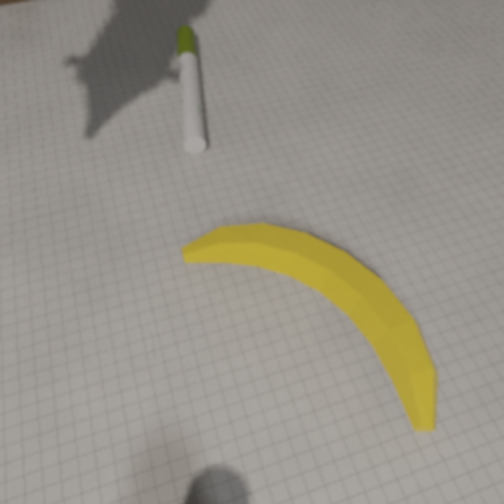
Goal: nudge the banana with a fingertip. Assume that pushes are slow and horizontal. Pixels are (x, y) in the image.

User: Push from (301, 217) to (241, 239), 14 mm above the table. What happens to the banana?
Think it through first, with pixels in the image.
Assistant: In the image, it goes mostly left.
The center of mass is at (324, 286).
The push's line passes above the center of mass.
Pushing left, above the center of mass, turns it counterclockwise.
Answer: It slides, and turns counterclockwise by about 15° (seen from above).
